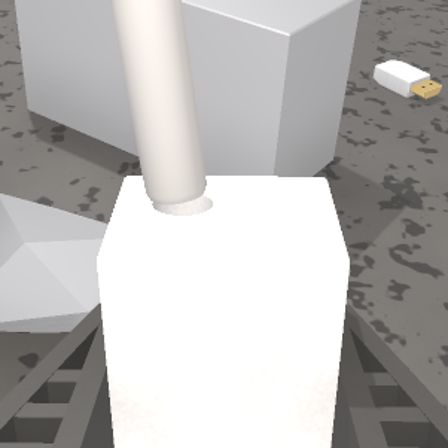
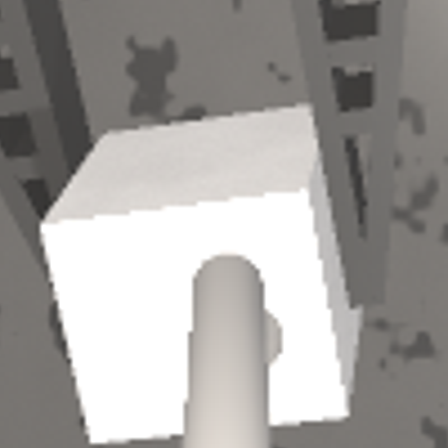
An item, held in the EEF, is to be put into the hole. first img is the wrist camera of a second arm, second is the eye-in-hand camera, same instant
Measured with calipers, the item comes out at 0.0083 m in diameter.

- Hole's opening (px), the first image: (182, 203)
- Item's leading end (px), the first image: (177, 194)
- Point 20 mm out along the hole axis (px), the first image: (179, 62)
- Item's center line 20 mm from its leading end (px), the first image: (151, 35)
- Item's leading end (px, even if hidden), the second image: (228, 283)
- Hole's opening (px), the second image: (247, 337)
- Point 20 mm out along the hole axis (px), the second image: (224, 415)
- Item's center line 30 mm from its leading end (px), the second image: (227, 404)
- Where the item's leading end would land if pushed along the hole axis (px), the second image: (234, 266)
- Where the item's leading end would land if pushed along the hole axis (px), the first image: (178, 230)
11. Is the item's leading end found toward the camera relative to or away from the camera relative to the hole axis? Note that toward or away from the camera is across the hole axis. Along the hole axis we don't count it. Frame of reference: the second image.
Toward
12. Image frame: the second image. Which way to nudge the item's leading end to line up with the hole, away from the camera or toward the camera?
Away
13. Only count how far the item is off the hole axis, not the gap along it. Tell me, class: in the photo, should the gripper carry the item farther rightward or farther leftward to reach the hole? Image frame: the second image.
It should carry it farther rightward.
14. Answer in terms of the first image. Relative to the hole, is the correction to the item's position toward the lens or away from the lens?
Away from the lens
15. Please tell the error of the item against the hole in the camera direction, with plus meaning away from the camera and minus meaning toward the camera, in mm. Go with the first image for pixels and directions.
-9.3 mm
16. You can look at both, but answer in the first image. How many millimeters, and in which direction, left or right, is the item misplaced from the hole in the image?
0.7 mm, left
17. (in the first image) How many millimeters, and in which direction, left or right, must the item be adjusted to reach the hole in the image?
0.7 mm, right
